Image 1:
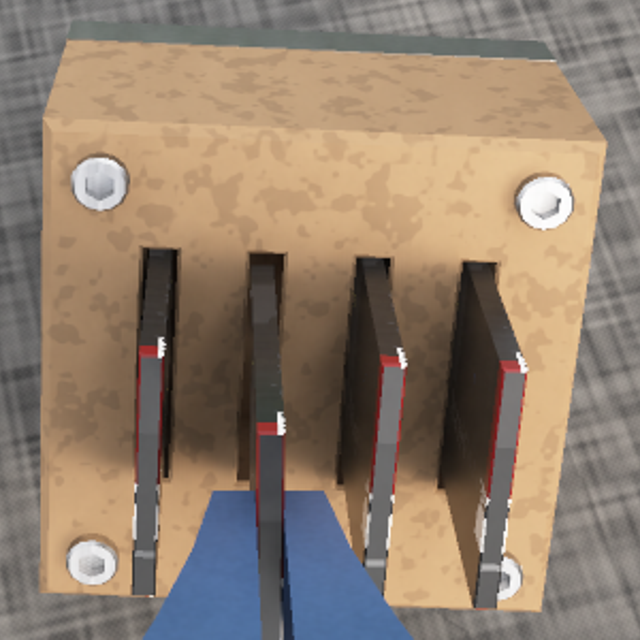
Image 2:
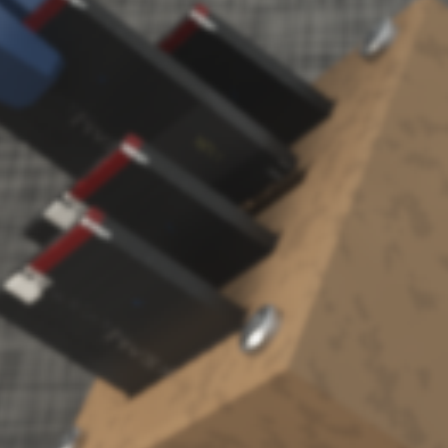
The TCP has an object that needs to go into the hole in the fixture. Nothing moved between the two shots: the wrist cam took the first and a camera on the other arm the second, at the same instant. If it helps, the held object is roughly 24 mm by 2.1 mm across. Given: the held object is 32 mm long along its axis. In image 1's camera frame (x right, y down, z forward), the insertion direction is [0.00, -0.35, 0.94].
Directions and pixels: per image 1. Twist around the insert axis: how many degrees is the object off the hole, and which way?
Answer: 3°, counterclockwise
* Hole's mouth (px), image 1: (259, 372)
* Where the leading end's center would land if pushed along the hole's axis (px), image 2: (247, 214)
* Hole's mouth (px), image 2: (247, 214)
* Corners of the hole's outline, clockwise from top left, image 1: (250, 253), (284, 255), (269, 484), (236, 483)
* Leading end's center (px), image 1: (261, 381)
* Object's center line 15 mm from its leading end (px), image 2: (131, 129)
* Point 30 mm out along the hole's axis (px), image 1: (268, 561)
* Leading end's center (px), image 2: (235, 207)
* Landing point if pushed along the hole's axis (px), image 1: (260, 372)
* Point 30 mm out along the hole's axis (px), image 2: (27, 62)
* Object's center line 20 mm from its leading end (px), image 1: (266, 490)
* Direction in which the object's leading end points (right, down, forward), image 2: [0.73, 0.59, 0.36]

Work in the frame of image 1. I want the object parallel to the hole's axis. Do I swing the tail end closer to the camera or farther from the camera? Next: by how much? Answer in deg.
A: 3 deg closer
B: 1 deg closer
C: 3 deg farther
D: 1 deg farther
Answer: C

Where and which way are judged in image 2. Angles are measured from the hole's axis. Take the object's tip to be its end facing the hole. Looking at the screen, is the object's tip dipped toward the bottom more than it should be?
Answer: Yes

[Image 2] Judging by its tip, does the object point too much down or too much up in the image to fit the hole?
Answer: down
